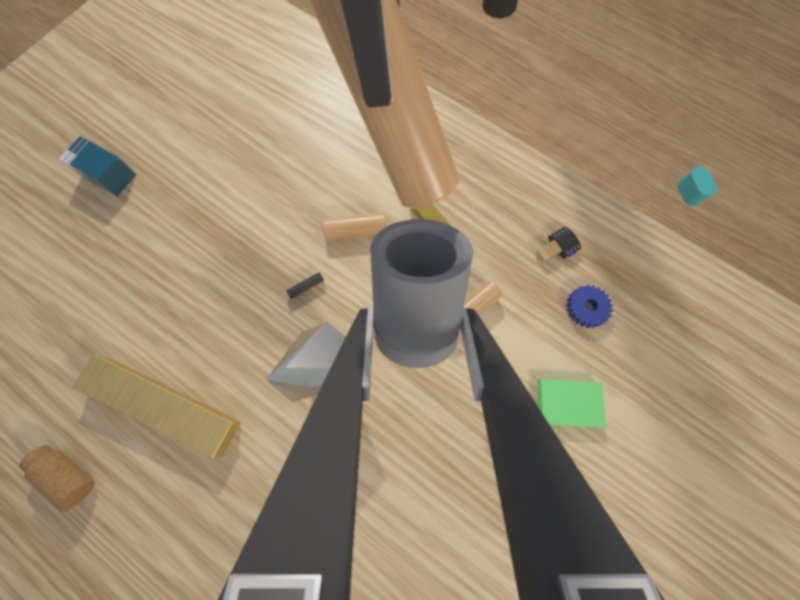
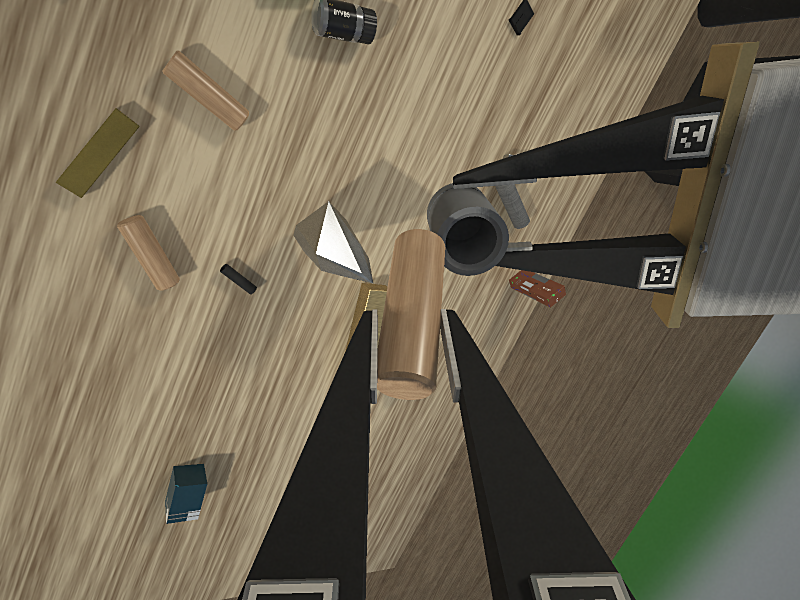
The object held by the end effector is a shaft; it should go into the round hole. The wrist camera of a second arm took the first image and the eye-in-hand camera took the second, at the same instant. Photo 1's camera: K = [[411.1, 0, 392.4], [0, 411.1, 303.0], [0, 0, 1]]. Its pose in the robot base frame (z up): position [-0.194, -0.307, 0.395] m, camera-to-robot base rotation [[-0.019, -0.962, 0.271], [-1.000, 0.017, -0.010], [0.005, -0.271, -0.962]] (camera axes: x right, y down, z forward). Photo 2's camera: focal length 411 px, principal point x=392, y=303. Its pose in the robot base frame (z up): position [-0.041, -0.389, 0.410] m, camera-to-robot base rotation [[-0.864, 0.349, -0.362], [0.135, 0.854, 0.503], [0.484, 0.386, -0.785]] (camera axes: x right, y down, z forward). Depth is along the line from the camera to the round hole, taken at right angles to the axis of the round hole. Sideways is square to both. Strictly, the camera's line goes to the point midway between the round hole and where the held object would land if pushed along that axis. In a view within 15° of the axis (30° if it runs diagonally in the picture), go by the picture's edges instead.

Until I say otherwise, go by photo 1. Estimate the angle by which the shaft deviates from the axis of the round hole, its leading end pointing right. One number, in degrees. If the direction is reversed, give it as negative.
+25.2
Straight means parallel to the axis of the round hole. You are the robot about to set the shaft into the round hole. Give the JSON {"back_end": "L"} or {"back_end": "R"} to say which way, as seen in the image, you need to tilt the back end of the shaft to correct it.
{"back_end": "R"}
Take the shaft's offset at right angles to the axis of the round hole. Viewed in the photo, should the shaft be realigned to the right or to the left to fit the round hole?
Left
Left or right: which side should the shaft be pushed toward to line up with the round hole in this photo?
left
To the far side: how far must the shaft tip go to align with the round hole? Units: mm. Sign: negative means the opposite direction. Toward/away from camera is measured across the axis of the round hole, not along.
-22.9
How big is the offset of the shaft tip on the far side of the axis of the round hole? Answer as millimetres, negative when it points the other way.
+22.9
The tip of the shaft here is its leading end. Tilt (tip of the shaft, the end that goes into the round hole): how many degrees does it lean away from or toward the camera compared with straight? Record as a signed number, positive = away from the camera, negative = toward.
-9.2°
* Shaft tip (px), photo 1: x=431, y=193
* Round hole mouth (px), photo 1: x=421, y=248
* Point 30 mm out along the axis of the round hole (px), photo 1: x=427, y=155
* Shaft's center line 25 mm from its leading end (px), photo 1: x=401, y=120
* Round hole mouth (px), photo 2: x=472, y=242
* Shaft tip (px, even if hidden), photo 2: x=419, y=244
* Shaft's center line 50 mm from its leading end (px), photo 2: x=408, y=351
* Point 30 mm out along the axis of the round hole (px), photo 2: x=487, y=273
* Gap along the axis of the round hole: 5.4 mm
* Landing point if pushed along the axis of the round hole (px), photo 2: x=419, y=240
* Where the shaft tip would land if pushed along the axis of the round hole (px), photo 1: x=429, y=207
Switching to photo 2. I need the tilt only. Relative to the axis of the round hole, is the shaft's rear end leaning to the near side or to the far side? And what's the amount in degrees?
Far side, 21.4°
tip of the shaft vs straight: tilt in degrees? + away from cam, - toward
-21.4°
